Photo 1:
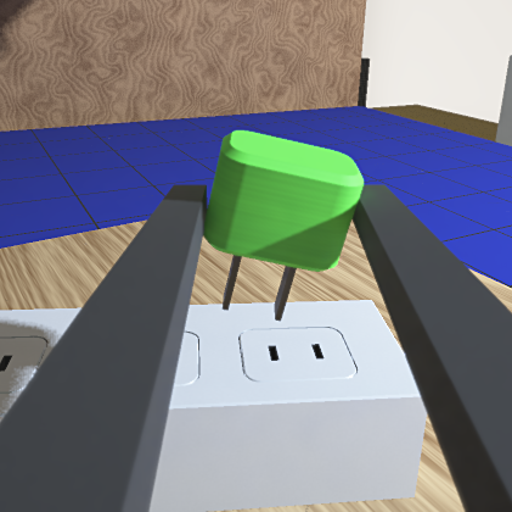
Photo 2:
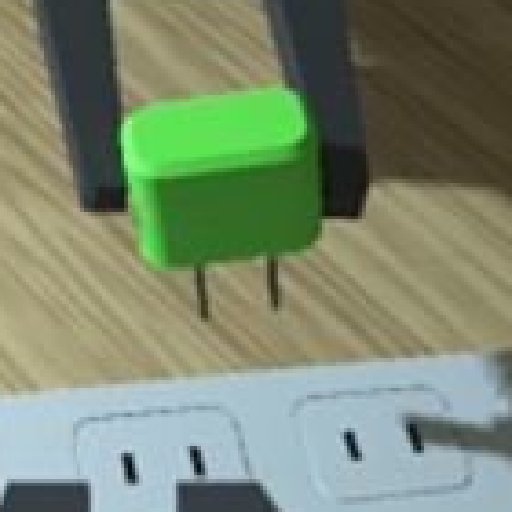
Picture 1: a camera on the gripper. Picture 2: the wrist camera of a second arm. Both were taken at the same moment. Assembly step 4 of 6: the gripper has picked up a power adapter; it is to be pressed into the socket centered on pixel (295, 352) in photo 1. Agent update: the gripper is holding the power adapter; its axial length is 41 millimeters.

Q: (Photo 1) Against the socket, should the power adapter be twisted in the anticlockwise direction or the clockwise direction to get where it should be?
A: anticlockwise
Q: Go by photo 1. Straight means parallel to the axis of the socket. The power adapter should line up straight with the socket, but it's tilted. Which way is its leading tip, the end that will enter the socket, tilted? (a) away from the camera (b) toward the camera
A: a
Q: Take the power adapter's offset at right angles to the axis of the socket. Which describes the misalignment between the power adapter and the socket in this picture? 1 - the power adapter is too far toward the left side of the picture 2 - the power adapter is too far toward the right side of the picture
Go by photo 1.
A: 1
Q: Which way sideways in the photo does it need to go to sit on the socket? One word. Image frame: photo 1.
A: right
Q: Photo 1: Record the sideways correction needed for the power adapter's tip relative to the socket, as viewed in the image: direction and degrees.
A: Right, 12°
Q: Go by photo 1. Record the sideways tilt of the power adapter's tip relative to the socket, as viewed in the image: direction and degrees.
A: Left, 12°
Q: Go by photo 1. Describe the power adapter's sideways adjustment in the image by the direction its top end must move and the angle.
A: Left, 12°
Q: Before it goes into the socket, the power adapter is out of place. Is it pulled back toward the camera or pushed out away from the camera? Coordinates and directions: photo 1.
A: Pulled back
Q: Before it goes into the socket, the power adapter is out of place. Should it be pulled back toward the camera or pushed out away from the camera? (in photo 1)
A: Pushed out
